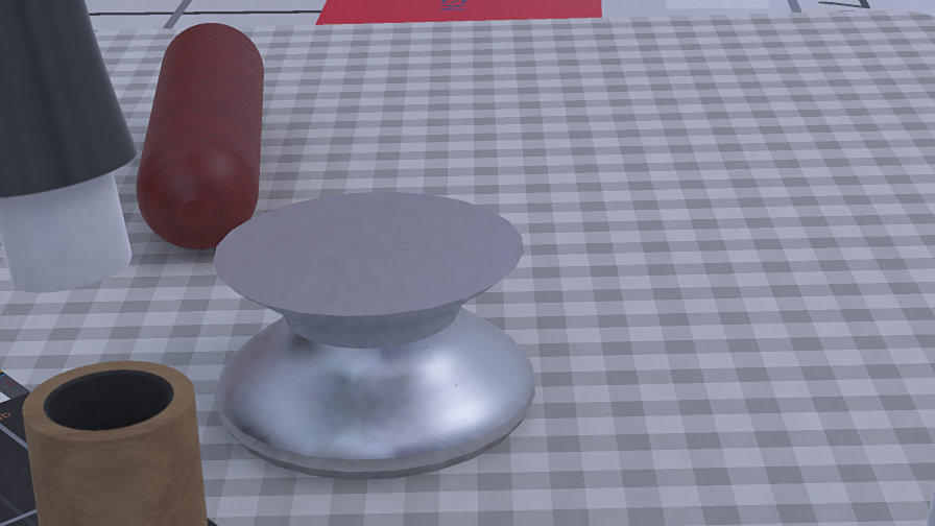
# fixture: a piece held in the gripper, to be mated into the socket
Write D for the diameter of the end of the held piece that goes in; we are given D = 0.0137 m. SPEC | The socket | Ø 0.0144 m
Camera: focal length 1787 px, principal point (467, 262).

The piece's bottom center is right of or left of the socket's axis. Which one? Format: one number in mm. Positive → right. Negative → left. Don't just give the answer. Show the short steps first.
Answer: Bottom at (73, 271), socket at (109, 399)
Gap along the axis ≈ 16.8 mm
Pushed straight in, it lands at (89, 402)
Its miss has a component of 19.7 px left
Scale that way ≈ 8.71 px/mm
Offset = 19.7 / 8.71 = 2.3 mm
Answer: -2.3

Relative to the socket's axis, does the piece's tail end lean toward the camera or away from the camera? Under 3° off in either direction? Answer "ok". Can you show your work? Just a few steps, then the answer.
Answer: If it were straight, the piece would be seen about 67° from end-on
It's seen about 74° from end-on
Its tail end leans 74 - 67 = 7° away from the camera, so its bottom points toward the camera
Answer: Away

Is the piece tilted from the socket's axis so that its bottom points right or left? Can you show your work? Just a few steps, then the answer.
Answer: Bottom at (73, 271)
20 mm back along its center line: (31, 101)
If it were straight, that would be at (51, 104)
The difference has a component of 19.8 px left
At about 9.38 px/mm, that's 19.8 / 9.38 = 2.1 mm
Its tail end leans asin(2.1 / 20) = 6° that way, so its bottom points right
Answer: Right

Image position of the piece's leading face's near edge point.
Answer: (74, 288)

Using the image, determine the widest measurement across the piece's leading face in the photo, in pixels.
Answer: 117

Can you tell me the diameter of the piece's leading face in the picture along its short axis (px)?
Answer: 32

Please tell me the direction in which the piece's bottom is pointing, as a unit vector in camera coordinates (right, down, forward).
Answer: [0.16, 0.94, 0.32]
